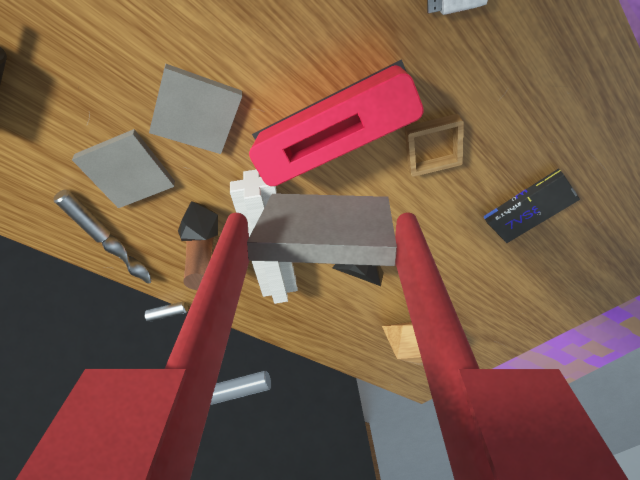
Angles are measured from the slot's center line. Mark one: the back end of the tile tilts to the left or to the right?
left
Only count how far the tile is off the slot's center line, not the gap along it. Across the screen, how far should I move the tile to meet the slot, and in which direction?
3.8 mm to the left
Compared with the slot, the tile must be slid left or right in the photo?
Left
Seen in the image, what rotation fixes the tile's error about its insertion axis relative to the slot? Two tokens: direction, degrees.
anticlockwise 26
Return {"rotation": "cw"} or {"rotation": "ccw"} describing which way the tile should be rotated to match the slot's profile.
{"rotation": "ccw"}
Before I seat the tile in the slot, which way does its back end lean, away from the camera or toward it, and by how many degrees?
Toward the camera, by 2 degrees.
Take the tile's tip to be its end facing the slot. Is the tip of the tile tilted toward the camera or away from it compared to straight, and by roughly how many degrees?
Away from the camera, 2°
